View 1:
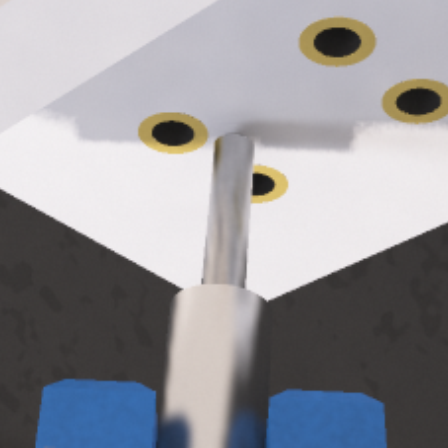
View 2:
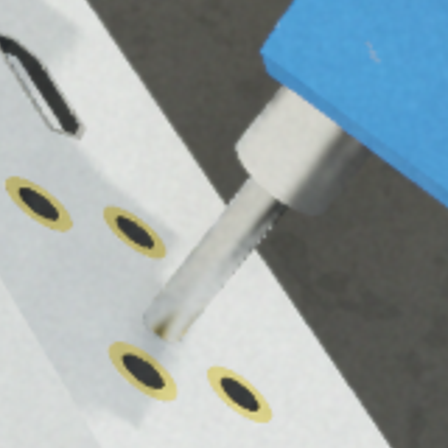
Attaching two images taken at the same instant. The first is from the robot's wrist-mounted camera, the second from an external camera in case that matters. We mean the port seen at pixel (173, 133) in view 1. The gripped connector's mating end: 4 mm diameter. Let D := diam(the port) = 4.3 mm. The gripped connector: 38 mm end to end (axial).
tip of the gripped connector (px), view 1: (234, 140)
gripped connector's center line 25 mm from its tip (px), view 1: (215, 386)
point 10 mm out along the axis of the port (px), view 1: (167, 221)
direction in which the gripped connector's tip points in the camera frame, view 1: [0.09, -0.69, 0.72]
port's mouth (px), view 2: (143, 371)
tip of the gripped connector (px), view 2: (158, 330)
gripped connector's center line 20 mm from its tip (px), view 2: (296, 158)
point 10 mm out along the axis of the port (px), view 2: (212, 284)
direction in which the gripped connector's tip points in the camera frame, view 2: [-0.60, 0.66, 0.46]
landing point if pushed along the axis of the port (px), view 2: (150, 340)
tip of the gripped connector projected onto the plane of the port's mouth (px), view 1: (235, 131)
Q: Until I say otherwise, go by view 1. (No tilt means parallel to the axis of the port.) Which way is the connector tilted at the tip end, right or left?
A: Right
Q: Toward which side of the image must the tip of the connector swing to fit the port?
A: Left
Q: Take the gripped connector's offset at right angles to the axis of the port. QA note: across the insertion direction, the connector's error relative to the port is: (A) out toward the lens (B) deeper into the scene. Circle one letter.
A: A
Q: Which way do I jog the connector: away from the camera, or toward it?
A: away
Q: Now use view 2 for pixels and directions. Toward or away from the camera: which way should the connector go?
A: Toward the camera
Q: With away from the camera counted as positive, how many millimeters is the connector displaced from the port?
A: 6 mm
